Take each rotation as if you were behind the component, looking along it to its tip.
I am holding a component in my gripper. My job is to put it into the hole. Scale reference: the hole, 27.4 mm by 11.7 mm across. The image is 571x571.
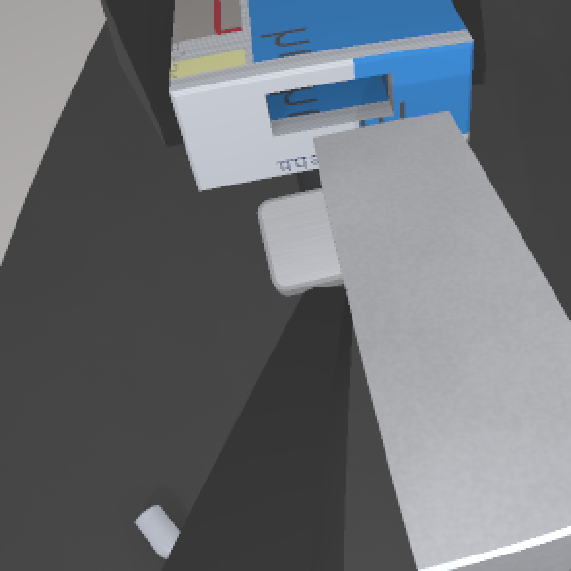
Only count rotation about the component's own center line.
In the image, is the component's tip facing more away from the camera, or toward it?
Away
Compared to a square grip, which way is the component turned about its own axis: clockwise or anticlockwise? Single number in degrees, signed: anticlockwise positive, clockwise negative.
+4
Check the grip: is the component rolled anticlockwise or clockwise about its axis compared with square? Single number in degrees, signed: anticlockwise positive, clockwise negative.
+4
